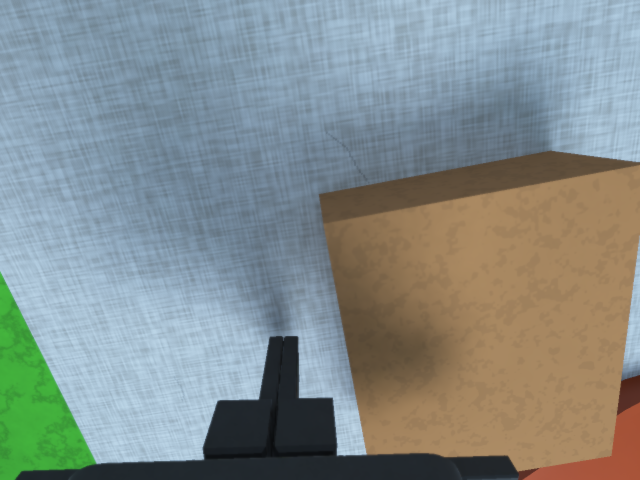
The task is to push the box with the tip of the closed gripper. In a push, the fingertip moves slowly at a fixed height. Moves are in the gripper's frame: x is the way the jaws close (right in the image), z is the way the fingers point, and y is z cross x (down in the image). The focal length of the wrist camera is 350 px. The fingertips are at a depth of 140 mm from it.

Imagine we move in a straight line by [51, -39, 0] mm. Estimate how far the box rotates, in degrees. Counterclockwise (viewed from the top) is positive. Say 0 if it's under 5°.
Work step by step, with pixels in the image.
The push goes from [284, 358] to [419, 267].
In the image, it goes mostly right.
The center of mass is at [462, 322]. Projected to the push's height, it's at [457, 315].
The push's line passes above the center of mass.
Pushing right, above the center of mass, turns it clockwise.
Answer: -24

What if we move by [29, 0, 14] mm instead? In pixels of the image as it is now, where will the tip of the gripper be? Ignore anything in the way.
[352, 336]

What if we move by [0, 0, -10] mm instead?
[283, 376]

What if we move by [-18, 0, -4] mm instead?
[236, 366]
